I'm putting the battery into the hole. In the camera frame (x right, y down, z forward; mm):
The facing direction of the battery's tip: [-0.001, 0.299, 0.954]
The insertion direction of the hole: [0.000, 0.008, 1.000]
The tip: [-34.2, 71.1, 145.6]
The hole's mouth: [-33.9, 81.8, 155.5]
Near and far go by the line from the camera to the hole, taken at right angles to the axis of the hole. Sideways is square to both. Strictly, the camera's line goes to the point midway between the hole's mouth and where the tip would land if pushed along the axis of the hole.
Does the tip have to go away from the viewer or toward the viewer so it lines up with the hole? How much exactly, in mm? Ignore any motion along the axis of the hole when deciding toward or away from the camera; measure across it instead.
9.6 mm away
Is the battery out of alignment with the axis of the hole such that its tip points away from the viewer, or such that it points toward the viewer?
Away
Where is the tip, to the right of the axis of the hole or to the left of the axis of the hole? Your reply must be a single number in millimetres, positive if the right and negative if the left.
-4.7
